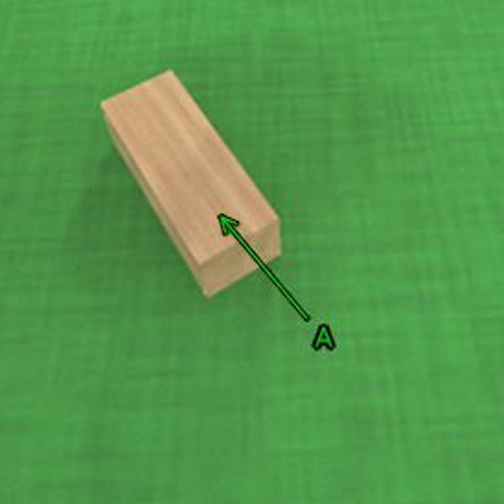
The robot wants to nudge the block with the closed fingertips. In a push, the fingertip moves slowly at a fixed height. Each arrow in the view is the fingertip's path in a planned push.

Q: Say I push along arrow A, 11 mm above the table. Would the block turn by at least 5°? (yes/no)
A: no
